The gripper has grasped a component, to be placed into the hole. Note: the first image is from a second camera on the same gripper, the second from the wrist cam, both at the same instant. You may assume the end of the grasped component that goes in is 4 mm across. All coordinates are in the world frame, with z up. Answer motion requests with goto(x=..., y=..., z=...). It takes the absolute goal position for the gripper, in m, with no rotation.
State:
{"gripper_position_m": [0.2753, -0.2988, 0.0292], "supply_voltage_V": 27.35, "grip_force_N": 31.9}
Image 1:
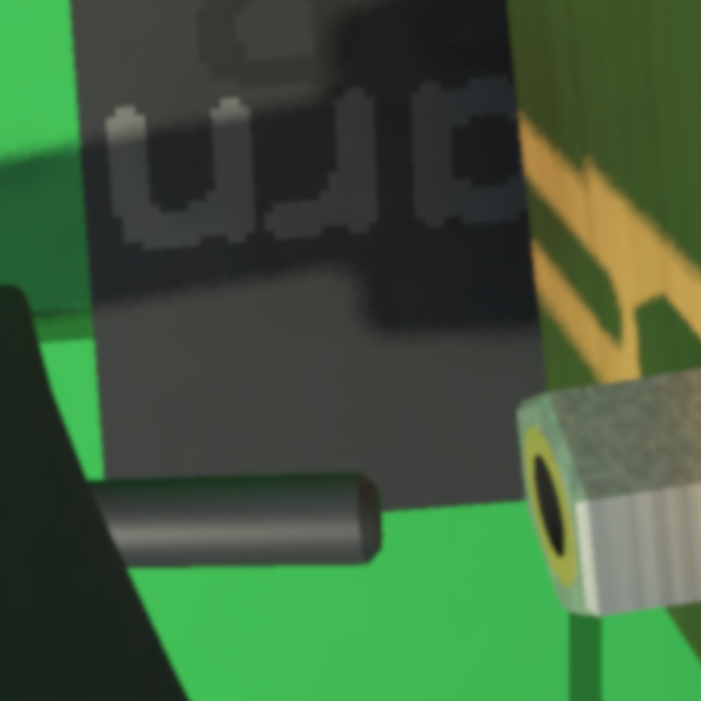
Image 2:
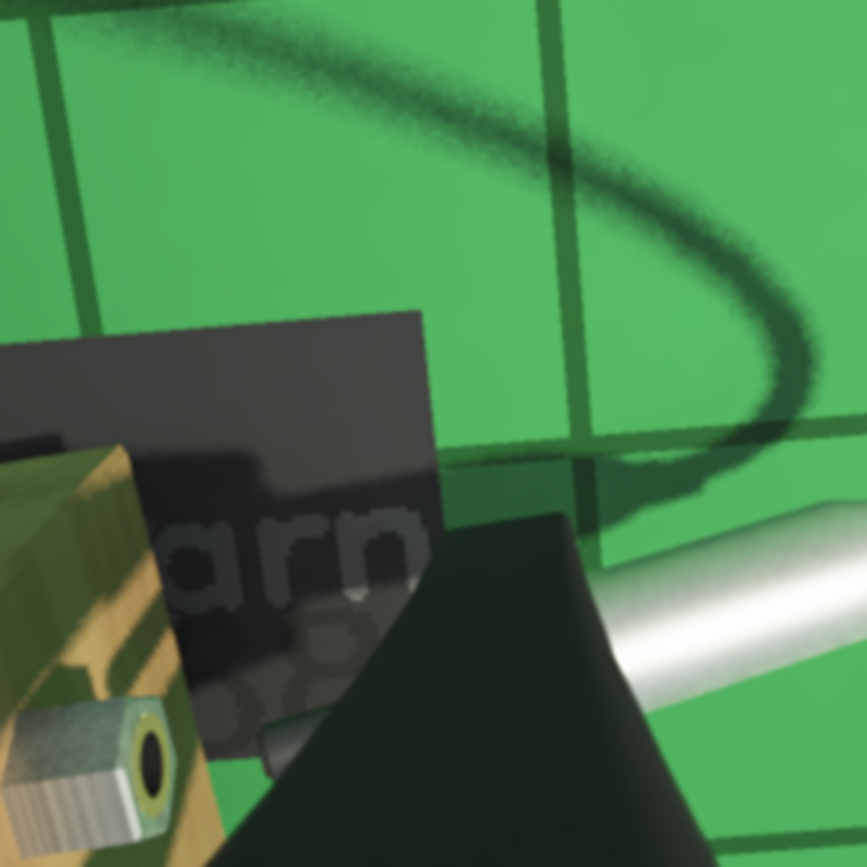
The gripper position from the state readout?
[0.2753, -0.2988, 0.0292]
